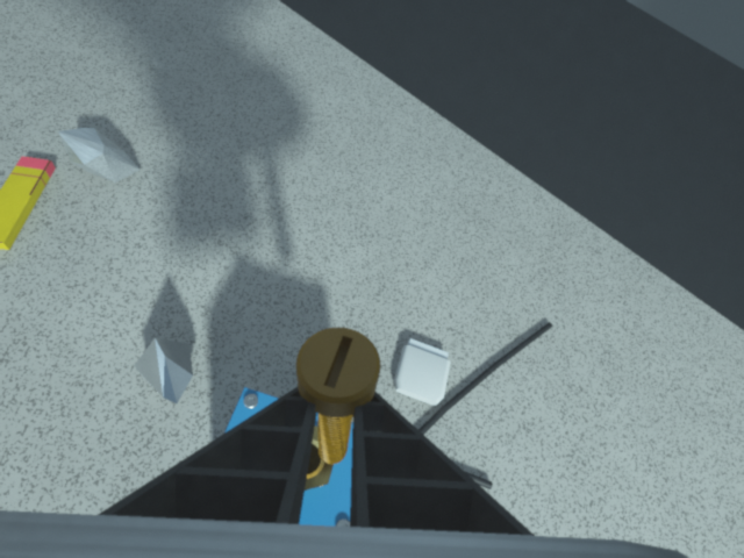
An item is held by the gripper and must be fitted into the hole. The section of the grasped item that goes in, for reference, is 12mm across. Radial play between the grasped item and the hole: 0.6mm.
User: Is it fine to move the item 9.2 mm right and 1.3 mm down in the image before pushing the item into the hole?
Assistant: Not yet. That move goes the wrong way. Swing the item's top 8° right and 8° down in the image, pivoting on its bottom. Move the item 9.2 mm left and 1.3 mm down in the image. Then slide it straight in.

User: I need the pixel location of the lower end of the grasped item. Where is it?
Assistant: x=332, y=449

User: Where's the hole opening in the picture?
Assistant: x=306, y=457

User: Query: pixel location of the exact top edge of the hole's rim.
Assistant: x=307, y=441

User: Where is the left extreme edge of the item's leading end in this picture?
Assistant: x=318, y=449

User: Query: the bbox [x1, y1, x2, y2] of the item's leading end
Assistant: [318, 435, 346, 464]

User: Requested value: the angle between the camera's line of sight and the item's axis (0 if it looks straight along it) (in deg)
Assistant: 17°

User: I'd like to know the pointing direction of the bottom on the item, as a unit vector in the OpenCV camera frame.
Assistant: [-0.09, 0.63, 0.77]

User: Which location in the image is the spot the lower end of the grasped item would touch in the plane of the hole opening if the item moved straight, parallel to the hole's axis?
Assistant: x=327, y=455

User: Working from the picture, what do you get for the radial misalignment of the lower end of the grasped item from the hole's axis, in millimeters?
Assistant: 9.3 mm
